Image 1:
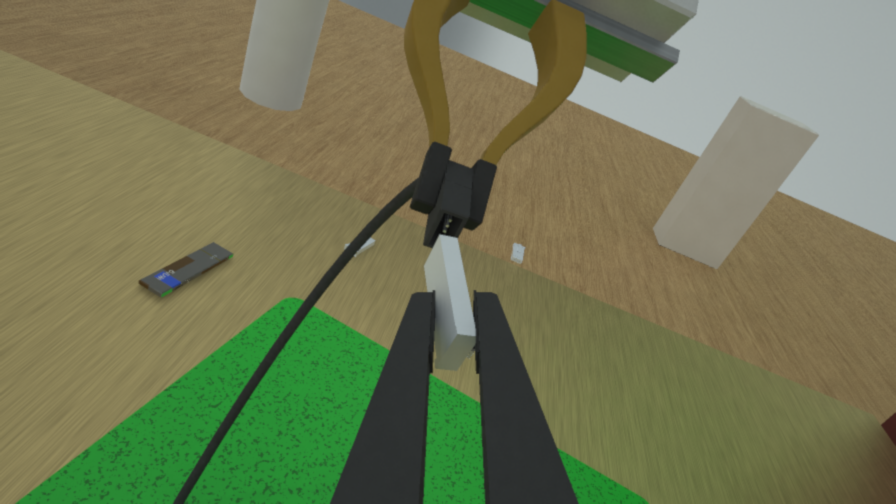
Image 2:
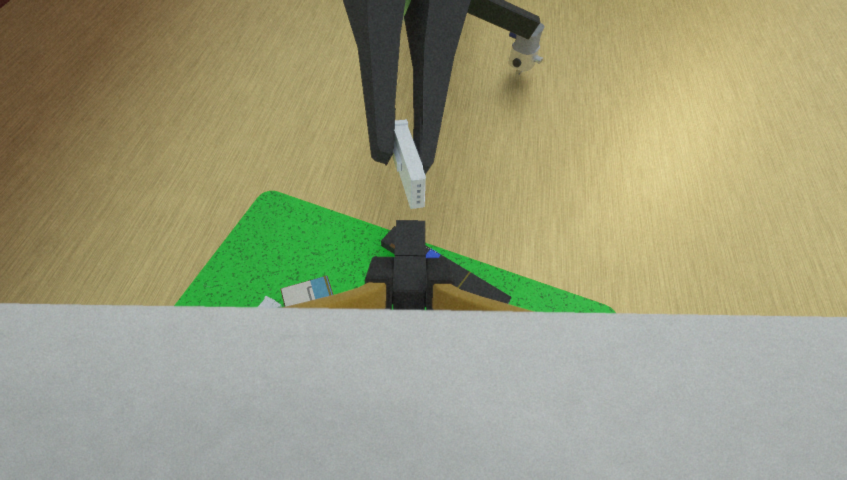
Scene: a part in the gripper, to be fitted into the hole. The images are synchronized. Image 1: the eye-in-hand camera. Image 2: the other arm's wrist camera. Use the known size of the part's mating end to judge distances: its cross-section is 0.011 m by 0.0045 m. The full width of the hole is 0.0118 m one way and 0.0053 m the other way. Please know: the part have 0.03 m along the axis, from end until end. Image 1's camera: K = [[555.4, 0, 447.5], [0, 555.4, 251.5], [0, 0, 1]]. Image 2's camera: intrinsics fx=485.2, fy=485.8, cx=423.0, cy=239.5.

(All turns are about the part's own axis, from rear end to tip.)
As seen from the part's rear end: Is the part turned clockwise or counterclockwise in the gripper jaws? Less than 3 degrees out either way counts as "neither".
Clockwise

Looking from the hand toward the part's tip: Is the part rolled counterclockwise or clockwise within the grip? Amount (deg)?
Clockwise, 22 degrees
